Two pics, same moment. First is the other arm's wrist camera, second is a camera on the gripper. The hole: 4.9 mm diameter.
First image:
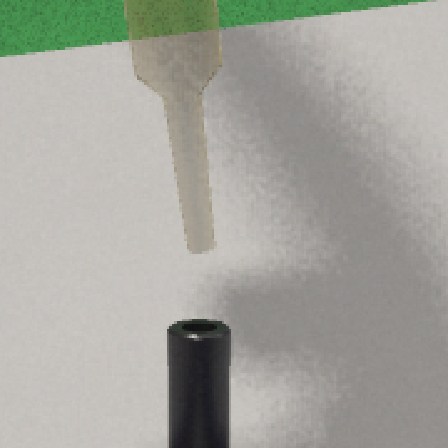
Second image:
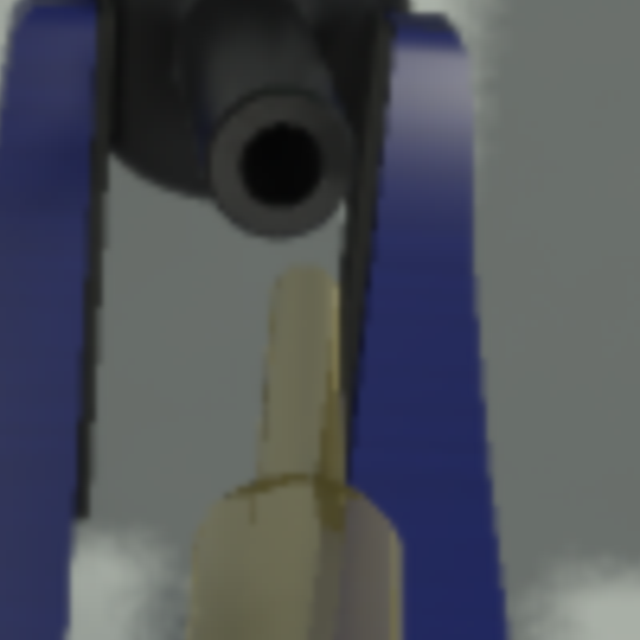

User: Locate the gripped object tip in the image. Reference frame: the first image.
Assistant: [201, 247]
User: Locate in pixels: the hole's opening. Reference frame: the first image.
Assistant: [199, 326]
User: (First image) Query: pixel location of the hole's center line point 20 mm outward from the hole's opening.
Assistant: [199, 175]
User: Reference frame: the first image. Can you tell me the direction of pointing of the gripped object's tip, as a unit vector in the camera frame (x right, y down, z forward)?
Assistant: [0.12, 0.78, 0.61]
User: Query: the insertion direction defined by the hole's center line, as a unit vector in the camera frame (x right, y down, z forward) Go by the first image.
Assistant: [0.00, 0.91, 0.42]
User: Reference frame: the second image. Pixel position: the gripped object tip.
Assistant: [305, 293]
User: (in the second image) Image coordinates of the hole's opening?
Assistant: [281, 166]
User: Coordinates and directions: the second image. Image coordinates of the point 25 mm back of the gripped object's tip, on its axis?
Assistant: [295, 592]
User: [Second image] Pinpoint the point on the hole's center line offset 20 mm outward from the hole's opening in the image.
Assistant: [326, 300]
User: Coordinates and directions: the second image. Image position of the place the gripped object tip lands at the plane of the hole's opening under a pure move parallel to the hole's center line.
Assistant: [281, 217]
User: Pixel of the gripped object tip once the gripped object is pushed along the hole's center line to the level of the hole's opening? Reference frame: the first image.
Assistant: [201, 333]
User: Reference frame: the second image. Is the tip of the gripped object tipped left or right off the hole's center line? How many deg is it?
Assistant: Right, 11.4 degrees
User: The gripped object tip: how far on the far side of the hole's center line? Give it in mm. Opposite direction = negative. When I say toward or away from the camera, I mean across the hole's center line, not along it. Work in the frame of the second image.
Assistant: 2.8
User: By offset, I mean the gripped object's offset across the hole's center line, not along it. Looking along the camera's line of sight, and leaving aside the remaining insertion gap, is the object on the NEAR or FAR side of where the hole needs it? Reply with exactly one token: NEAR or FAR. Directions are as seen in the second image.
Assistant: FAR
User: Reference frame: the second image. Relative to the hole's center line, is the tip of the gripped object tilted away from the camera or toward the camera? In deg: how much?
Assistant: Toward, 9.6 degrees
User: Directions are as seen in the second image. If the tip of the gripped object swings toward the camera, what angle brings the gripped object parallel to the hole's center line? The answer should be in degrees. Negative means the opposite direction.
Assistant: -9.6
